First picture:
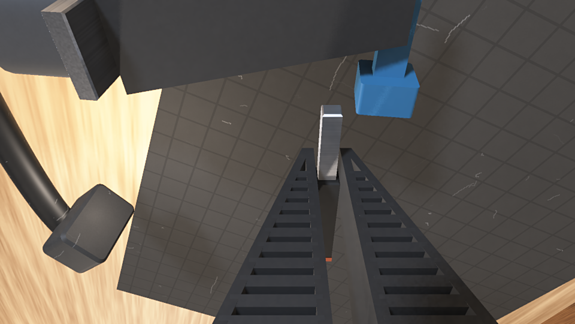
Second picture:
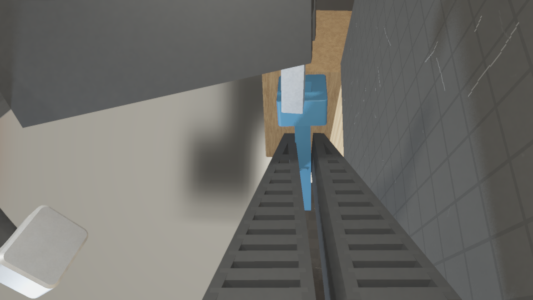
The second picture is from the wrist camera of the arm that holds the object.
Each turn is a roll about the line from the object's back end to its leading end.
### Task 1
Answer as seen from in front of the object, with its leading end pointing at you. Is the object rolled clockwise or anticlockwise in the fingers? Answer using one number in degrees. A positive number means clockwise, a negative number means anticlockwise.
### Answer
4
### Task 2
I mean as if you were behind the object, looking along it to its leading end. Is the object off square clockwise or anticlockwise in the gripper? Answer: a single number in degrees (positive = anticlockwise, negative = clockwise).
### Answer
4
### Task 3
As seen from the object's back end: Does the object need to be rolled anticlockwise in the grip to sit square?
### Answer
No
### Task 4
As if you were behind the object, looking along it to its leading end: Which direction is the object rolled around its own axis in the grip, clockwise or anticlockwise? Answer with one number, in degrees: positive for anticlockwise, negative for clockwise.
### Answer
4
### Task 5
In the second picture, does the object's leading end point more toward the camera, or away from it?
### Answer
Toward
